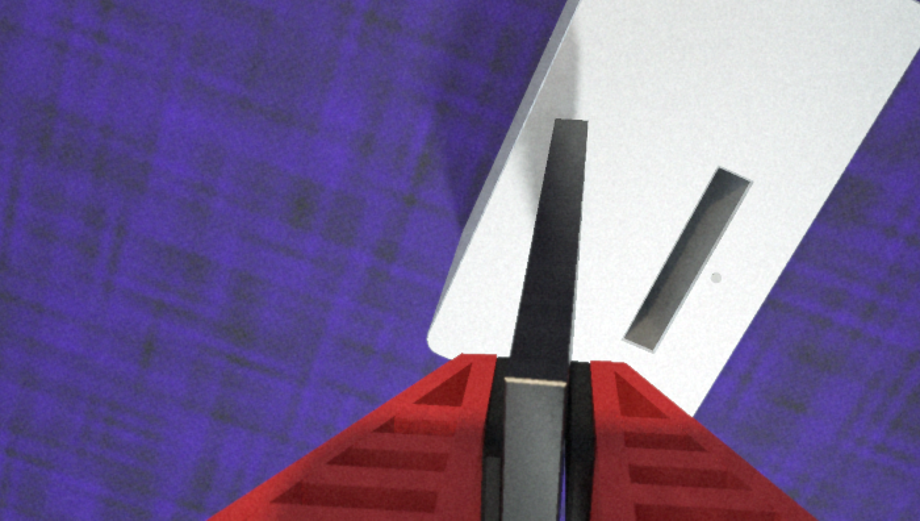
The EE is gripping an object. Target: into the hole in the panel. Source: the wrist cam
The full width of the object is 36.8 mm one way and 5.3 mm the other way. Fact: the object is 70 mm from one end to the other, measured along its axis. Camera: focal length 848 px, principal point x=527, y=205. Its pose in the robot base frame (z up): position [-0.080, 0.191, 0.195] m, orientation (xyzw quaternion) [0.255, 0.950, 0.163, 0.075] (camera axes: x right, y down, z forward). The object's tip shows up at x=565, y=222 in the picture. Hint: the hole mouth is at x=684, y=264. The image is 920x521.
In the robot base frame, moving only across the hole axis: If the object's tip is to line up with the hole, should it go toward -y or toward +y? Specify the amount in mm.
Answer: 21.0 mm +y
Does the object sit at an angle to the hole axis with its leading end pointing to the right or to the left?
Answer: right
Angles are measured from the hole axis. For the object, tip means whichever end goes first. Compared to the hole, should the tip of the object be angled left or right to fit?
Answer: Left.
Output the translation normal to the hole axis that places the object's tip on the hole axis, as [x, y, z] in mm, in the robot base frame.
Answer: [-12.9, 21.0, 0.0]
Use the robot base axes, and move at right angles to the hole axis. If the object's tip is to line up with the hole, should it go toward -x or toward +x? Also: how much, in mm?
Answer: 12.9 mm -x
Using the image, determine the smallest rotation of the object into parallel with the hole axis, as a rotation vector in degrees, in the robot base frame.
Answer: [2, -4, 0]
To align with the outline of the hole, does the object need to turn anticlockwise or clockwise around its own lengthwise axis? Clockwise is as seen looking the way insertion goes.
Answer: clockwise
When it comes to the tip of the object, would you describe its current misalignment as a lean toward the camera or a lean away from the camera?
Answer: Toward
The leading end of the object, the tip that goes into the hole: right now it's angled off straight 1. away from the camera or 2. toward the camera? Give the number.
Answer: 2
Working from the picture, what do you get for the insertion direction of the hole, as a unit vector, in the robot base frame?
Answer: [0.00, 0.00, -1.00]
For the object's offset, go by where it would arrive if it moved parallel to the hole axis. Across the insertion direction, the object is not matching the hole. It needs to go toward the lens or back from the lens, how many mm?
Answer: Back from the lens, 14.9 mm.
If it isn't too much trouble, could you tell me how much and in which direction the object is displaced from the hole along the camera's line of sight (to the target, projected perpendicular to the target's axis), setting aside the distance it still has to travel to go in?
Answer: 14.9 mm toward the camera
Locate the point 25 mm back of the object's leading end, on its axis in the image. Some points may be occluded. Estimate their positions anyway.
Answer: x=557, y=298
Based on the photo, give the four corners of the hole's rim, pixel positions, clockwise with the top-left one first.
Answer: x=719, y=168, x=750, y=182, x=653, y=352, x=623, y=339
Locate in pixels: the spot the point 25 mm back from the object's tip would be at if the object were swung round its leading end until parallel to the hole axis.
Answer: x=563, y=287
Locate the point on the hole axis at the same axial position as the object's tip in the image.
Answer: x=691, y=287
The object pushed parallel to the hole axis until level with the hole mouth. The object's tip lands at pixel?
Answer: x=566, y=202
